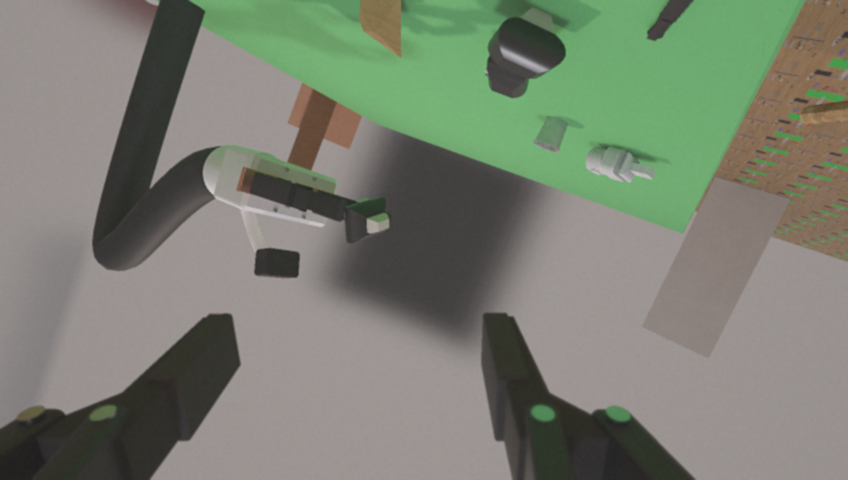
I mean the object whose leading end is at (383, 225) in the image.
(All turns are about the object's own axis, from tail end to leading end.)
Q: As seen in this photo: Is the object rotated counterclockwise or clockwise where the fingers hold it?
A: Counterclockwise

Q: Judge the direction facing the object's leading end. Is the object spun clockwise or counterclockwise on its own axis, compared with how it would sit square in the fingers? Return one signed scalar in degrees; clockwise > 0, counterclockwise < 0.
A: -26

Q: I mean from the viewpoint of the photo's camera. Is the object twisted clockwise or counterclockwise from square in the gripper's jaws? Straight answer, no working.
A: Counterclockwise

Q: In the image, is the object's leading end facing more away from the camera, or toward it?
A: Toward

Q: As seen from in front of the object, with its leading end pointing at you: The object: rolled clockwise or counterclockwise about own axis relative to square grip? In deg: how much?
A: 26° counterclockwise
